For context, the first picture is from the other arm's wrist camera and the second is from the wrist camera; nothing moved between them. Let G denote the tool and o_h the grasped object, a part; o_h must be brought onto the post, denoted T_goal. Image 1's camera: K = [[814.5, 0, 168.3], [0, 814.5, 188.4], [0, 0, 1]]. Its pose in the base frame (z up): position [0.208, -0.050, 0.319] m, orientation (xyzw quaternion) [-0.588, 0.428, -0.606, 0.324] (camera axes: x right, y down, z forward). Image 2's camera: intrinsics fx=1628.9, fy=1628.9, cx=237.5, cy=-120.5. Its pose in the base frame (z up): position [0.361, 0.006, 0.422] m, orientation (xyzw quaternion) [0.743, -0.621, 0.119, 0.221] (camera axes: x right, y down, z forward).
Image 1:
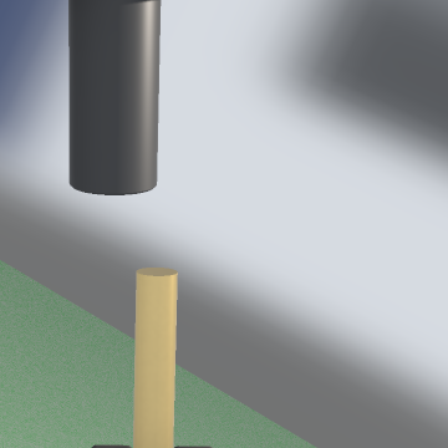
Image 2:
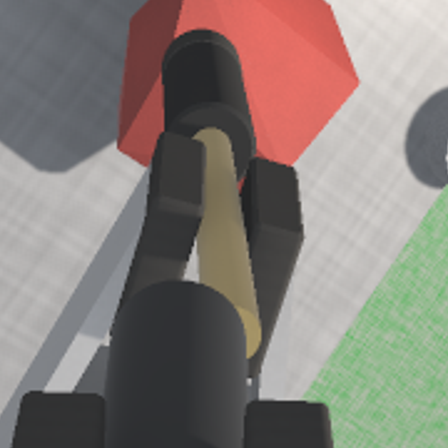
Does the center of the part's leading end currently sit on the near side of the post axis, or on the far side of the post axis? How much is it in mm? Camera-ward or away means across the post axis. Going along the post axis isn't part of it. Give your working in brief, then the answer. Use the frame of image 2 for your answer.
Image 2: leading end at (178, 340), post at (232, 335)
Image 1: leading end at (113, 185), post at (156, 271)
Let g be the gap along the axis, d the offset away from image 2's camera, and s the offset to the right in image 2
s ≈ -4.6 mm
In image 2 it looks -0.1 mm out along the axis: 0.38 g + 0.93 d + 0.04 s = -0.1
In image 1 it looks 10.7 mm out along the axis: 0.98 g - 0.2 d + 0.07 s = 10.7
Solving: g = 10.4 mm, d = -4.2 mm
Final answer: Near side, 4.2 mm

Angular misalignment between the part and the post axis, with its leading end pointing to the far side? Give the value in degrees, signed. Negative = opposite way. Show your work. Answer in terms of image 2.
Leading end at (178, 340)
10 mm back along its center line: (175, 406)
If it were straight, that would be at (180, 391)
The difference has a component of 14.4 px to the far side
At about 12.7 px/mm, that's 14.4 / 12.7 = 1.1 mm
Its back end leans asin(1.1 / 10) = 6° that way, so its leading end points to the near side
Final answer: -6

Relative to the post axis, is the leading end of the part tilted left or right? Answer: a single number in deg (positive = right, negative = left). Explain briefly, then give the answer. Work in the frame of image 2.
Leading end at (178, 340)
10 mm back along its center line: (175, 406)
If it were straight, that would be at (180, 391)
The difference has a component of 5.7 px left
At about 13.27 px/mm, that's 5.7 / 13.27 = 0.4 mm
Its back end leans asin(0.4 / 10) = 2° that way, so its leading end points right
Final answer: 2
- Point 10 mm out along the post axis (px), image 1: (158, 192)
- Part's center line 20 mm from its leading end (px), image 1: (114, 24)
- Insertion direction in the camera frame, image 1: [-0.02, 0.99, 0.11]
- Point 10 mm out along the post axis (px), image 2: (237, 382)
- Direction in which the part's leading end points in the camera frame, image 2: [-0.01, -0.22, 0.97]
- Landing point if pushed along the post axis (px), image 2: (177, 293)
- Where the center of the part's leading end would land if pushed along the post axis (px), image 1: (112, 266)
